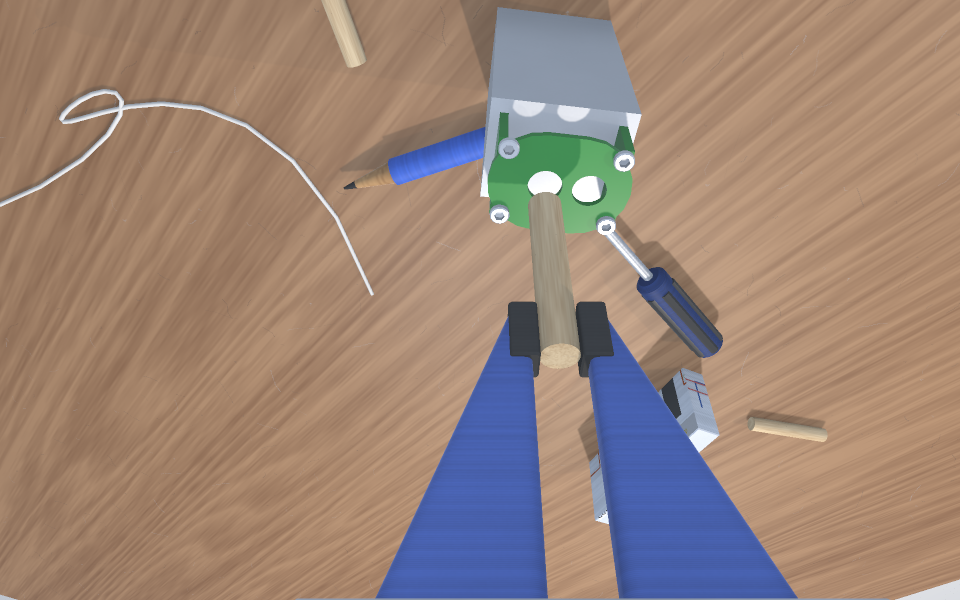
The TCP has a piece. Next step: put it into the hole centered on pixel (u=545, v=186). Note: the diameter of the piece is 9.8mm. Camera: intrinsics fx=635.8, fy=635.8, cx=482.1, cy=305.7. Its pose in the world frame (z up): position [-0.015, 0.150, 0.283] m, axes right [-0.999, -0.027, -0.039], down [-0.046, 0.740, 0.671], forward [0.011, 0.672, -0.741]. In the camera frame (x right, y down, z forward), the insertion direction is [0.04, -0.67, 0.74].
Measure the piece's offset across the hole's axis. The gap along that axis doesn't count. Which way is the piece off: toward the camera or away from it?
Toward the camera, 7.8 mm.

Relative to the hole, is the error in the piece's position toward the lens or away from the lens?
Toward the lens

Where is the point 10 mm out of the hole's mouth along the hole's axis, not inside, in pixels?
[546, 202]

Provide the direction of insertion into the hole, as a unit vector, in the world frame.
[0.00, 0.00, -1.00]

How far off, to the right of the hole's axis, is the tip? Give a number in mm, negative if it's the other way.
-0.5

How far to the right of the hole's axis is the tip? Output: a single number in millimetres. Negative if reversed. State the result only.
-0.5

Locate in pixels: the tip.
[544, 205]

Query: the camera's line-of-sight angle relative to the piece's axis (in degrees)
39°

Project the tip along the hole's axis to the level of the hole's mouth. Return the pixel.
[542, 165]

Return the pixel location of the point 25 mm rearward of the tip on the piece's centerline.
[550, 264]

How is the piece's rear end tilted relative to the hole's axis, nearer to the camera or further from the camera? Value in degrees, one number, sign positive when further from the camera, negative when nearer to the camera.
6

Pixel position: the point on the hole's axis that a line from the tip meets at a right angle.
[547, 226]

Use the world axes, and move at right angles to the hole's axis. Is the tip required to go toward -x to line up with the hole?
yes

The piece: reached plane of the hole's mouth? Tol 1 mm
no

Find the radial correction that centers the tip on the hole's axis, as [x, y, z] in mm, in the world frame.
[-1.6, 7.7, 0.0]
